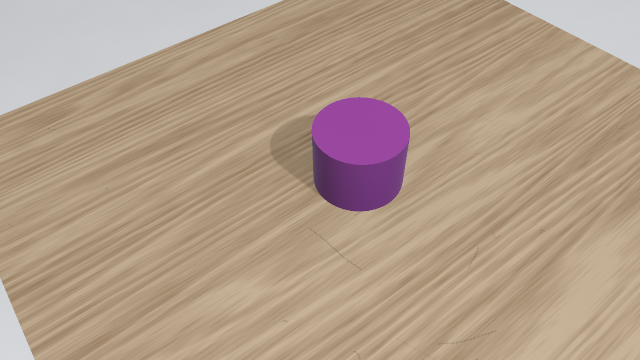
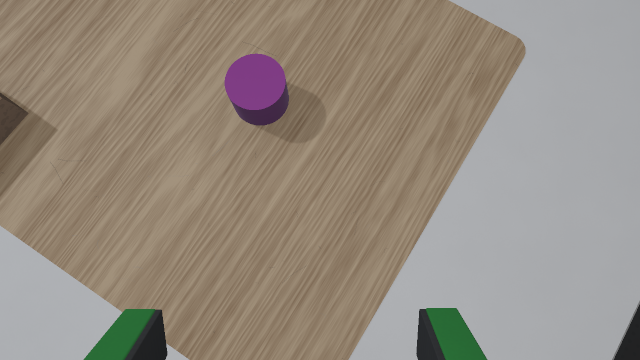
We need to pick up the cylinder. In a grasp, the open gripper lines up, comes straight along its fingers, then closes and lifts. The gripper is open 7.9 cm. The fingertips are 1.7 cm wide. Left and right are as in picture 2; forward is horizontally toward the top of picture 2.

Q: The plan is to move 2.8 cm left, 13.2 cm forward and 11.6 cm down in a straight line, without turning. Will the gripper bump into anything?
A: Yes.
